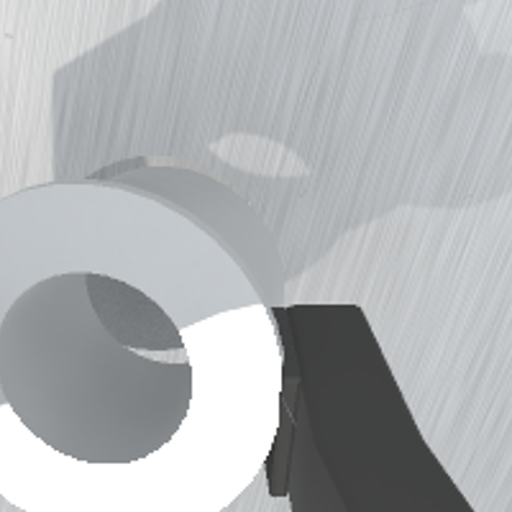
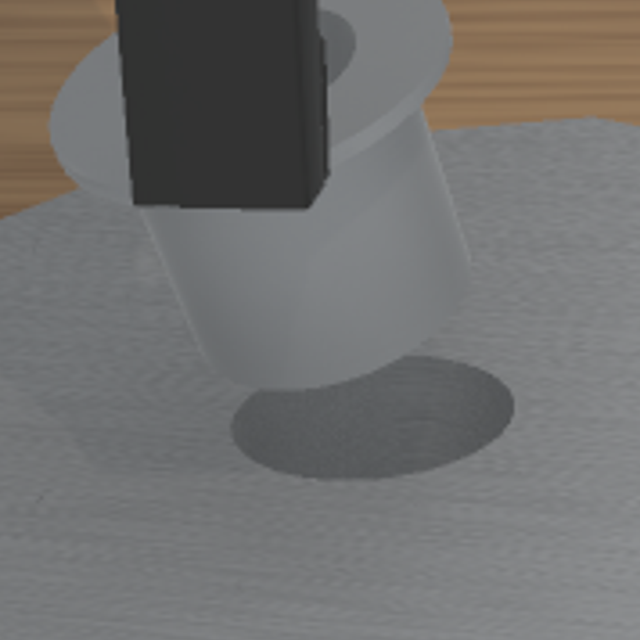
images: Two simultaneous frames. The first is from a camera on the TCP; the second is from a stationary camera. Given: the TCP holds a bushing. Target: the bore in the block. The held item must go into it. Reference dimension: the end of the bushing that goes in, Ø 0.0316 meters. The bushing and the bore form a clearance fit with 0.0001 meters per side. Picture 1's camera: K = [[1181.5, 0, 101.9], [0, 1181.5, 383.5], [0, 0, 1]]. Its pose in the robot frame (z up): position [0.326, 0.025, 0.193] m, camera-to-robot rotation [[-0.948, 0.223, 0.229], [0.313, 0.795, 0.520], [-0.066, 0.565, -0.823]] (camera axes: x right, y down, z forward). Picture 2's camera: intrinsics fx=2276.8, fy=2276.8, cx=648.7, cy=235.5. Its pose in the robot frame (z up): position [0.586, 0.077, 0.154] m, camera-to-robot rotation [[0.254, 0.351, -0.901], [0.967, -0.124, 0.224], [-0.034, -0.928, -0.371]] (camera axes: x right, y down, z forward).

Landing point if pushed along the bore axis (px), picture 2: [344, 406]
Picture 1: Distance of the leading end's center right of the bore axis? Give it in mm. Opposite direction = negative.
2
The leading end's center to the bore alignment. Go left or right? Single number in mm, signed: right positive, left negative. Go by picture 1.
-2
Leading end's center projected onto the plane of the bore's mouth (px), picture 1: [169, 235]
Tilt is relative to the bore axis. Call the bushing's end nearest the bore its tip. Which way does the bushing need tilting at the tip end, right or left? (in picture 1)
Left
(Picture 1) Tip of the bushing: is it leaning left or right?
Right.
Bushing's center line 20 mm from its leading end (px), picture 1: [121, 337]
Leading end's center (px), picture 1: [167, 282]
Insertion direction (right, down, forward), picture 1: [0.07, -0.56, 0.82]
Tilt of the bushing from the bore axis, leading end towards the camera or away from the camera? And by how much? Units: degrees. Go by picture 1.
9° away
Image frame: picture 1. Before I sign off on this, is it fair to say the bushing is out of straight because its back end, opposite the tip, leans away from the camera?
No
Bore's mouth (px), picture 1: [155, 258]
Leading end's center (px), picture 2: [333, 296]
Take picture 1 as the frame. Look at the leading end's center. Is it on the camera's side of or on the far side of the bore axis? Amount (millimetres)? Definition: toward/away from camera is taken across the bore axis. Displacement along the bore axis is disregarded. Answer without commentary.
4 mm to the camera's side
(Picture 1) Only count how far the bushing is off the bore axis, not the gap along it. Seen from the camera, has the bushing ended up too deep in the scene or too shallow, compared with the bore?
Too shallow
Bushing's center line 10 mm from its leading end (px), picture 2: [307, 225]
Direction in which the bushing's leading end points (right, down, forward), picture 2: [0.21, 0.79, 0.58]
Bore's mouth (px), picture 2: [373, 414]
